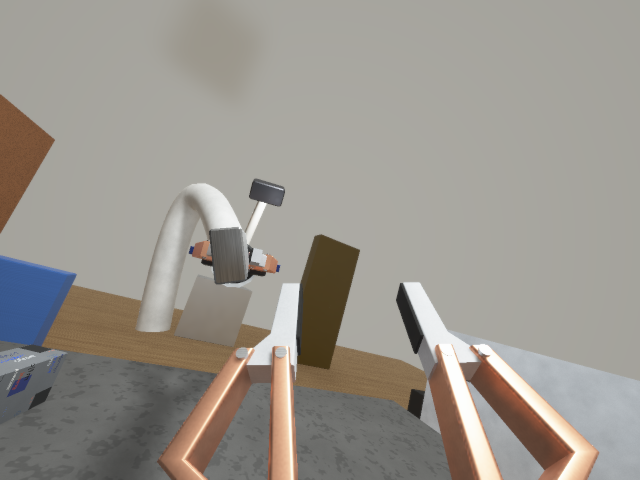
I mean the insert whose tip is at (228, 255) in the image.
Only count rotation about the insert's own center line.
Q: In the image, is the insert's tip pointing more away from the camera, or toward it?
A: toward

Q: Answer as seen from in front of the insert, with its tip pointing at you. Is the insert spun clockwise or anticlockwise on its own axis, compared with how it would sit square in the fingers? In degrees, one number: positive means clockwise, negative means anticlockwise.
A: -20

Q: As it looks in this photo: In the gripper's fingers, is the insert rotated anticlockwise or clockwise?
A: anticlockwise

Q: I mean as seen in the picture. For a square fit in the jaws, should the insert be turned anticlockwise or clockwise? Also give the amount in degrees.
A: 20° clockwise
